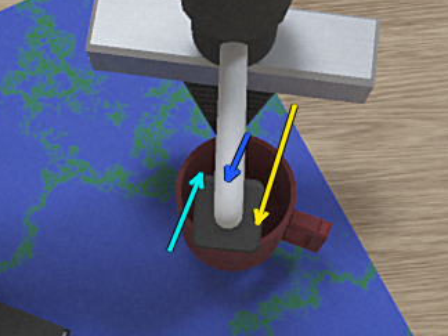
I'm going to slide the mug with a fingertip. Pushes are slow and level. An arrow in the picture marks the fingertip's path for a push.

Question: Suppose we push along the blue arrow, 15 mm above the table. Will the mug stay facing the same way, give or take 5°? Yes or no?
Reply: No
